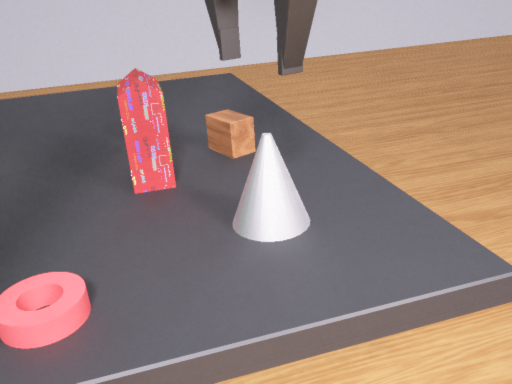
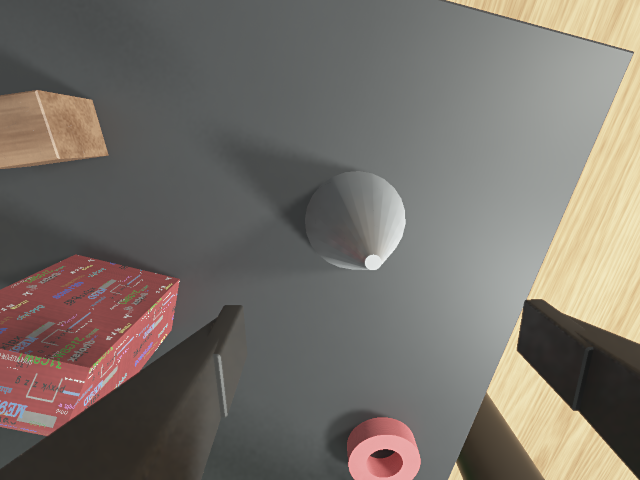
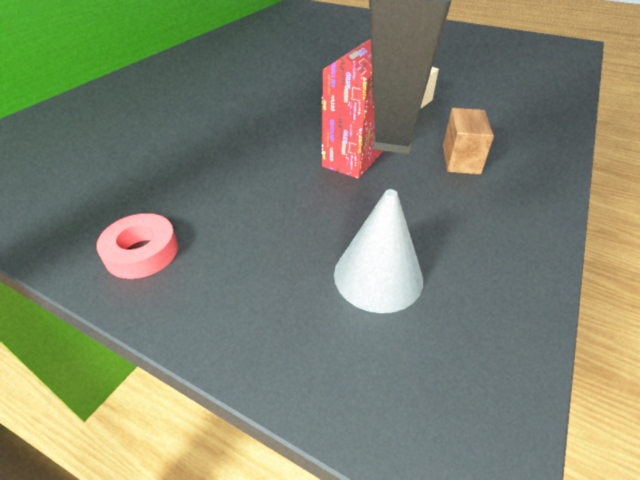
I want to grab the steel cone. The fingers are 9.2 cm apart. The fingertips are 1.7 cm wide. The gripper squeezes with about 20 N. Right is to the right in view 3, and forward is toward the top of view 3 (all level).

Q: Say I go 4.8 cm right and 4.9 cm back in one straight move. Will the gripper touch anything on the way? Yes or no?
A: No
